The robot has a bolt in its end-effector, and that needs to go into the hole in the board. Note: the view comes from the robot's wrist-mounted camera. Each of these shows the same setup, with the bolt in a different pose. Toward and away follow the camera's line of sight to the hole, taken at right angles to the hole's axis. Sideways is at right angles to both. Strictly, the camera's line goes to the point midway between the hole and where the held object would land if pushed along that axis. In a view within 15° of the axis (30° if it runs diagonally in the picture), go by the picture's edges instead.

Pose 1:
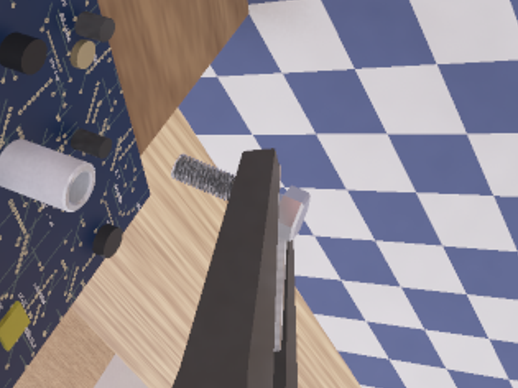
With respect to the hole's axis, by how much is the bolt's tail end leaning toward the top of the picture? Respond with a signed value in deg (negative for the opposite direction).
-3
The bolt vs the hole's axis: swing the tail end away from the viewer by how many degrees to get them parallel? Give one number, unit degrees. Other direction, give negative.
-8
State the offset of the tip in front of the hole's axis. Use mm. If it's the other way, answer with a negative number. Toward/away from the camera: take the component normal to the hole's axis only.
-0.6
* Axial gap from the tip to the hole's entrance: 16.2 mm

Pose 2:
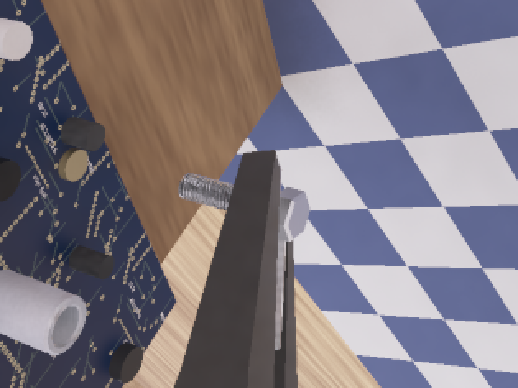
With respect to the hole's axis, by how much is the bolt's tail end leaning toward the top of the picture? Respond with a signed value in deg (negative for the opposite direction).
0
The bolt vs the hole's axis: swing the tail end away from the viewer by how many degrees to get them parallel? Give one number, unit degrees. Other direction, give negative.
3
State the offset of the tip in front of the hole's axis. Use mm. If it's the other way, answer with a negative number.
-14.6
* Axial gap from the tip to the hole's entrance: 2.4 mm

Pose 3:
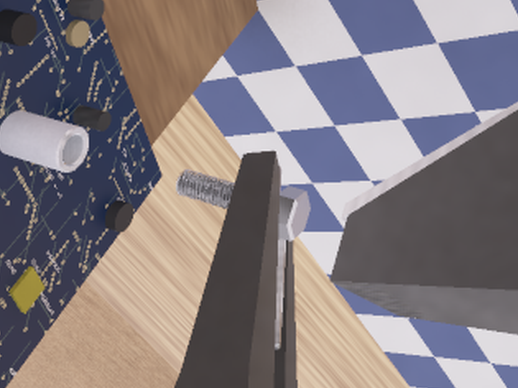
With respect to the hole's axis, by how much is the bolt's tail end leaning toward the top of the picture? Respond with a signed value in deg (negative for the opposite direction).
0
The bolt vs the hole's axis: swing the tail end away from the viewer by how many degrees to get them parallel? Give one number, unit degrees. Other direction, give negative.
0
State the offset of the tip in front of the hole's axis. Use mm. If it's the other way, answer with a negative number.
0.0
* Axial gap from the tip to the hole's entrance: 26.1 mm

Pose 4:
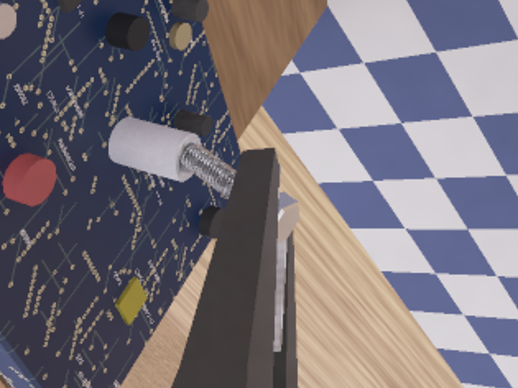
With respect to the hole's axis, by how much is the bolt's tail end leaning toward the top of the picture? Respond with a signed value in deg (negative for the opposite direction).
-17
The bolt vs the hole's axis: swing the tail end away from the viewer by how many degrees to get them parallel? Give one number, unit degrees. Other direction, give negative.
5
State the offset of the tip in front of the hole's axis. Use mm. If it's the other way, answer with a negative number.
1.3
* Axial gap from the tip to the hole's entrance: 0.8 mm

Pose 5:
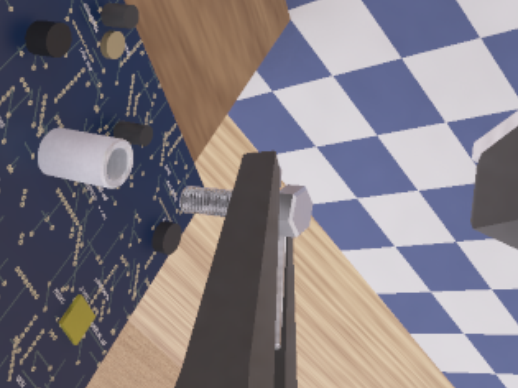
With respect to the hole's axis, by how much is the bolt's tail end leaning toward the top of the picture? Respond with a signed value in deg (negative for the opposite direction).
5
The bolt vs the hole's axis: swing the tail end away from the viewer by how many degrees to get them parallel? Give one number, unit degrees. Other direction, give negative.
3
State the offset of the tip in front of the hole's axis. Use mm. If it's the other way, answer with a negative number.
-6.8
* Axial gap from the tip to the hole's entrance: 12.2 mm

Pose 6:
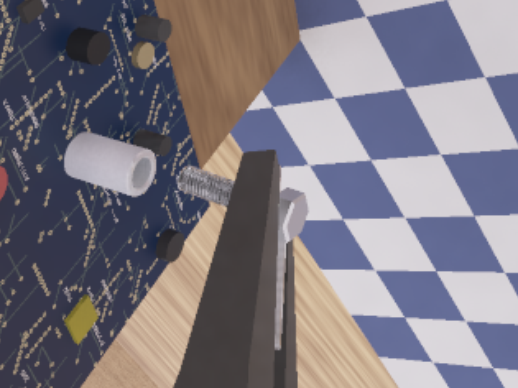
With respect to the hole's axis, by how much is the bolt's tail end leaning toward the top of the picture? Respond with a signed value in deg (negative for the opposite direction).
-3
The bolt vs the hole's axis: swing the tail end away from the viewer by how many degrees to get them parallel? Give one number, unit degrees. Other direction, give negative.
2
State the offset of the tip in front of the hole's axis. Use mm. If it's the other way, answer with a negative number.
1.9
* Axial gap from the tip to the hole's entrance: 10.4 mm

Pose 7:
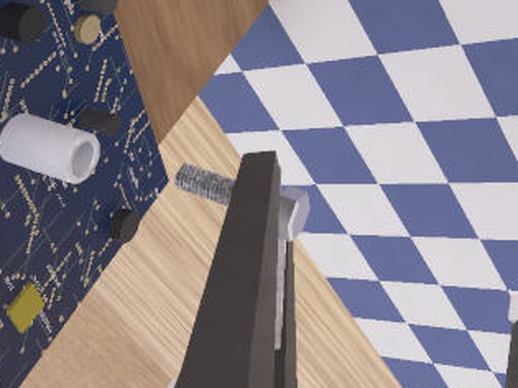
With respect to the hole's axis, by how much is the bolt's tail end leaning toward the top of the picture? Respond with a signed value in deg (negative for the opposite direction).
-1
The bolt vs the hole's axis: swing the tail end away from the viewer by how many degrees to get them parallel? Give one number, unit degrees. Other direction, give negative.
-2
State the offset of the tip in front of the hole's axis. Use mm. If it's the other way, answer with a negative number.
-9.5
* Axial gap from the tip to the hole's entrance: 14.6 mm
